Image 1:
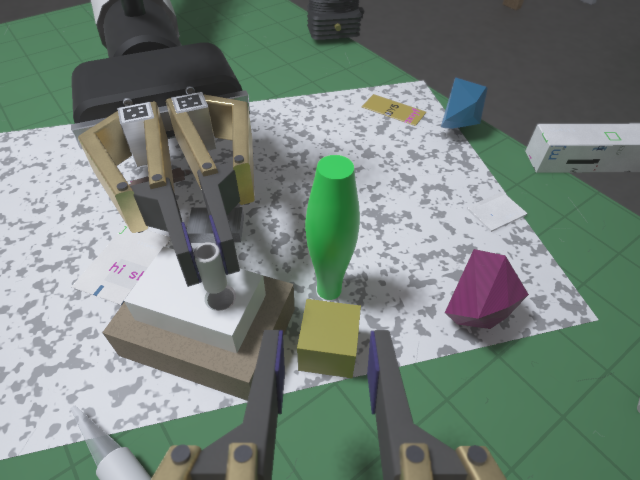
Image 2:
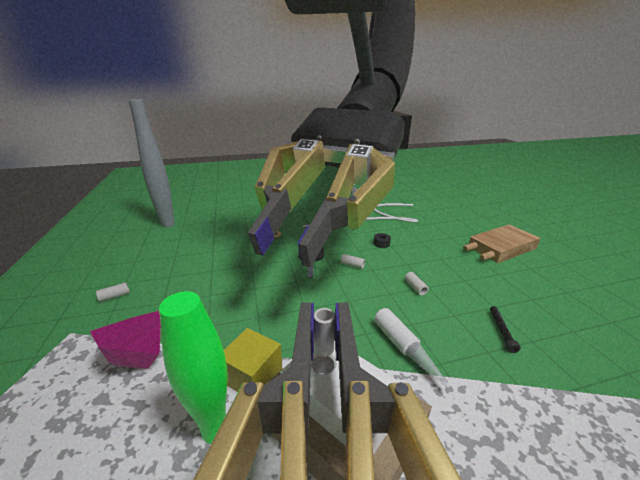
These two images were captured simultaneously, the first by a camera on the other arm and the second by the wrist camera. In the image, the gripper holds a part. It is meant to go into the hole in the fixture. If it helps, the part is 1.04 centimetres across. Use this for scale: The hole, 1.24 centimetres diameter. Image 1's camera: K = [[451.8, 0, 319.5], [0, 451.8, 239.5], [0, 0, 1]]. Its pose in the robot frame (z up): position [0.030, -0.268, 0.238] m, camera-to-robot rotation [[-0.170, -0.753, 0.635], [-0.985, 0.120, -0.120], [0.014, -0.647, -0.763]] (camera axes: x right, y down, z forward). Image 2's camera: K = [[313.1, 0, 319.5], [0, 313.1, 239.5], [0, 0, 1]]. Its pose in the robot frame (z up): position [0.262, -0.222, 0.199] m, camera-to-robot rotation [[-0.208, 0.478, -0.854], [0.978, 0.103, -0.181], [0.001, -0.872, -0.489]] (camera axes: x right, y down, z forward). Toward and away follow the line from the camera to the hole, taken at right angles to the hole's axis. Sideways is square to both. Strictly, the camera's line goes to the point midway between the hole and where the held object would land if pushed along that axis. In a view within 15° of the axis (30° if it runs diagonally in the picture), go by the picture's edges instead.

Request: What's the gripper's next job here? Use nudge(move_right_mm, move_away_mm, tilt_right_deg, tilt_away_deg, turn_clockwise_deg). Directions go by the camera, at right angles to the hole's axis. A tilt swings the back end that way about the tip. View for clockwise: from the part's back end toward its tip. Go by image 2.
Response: nudge(-0.5, 0.0, 0, 0, 0)

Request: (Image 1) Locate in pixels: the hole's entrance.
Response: (220, 297)

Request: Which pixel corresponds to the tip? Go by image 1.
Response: (215, 283)

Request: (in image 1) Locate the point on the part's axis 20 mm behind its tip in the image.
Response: (207, 255)

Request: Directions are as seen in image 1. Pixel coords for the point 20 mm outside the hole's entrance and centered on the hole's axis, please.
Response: (213, 271)

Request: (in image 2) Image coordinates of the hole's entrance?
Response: (323, 363)

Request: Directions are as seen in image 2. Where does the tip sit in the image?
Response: (324, 348)

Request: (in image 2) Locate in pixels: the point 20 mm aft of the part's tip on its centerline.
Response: (324, 319)

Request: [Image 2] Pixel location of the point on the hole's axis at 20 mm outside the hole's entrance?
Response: (323, 336)

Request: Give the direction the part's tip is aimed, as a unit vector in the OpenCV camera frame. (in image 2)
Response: [0.00, 0.87, 0.49]

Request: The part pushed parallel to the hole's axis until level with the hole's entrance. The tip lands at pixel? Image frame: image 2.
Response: (324, 363)

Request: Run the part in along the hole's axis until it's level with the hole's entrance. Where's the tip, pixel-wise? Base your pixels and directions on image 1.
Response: (219, 297)
